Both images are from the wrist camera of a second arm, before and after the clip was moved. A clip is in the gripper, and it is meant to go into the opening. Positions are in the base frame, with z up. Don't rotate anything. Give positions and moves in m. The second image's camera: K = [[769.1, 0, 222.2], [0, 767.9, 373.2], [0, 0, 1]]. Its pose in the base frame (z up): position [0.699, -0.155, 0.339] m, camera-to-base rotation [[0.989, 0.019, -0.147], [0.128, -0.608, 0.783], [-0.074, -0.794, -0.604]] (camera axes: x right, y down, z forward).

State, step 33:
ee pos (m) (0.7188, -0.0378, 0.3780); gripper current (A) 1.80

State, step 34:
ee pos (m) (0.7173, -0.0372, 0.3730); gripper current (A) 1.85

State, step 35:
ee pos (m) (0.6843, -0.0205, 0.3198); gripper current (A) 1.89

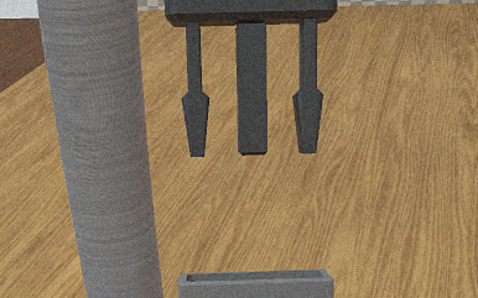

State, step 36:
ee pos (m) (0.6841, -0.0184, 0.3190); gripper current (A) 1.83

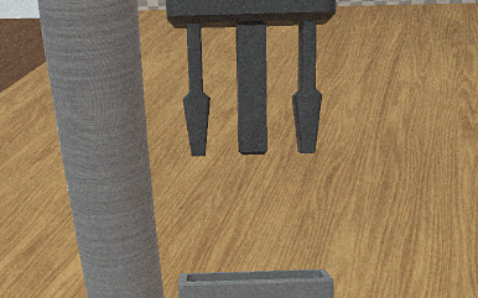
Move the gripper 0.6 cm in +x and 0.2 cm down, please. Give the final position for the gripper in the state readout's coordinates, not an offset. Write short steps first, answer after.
Now at (0.6841, -0.0184, 0.3190)
Move by (0.0060, 0.0000, -0.0020)
x: 0.6841 + 0.0060 = 0.6901
y: -0.0184 + 0.0000 = -0.0184
z: 0.3190 - 0.0020 = 0.3170
Answer: (0.6901, -0.0184, 0.3170)
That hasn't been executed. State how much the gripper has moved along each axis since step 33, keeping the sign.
(-0.0347, 0.0194, -0.0590)
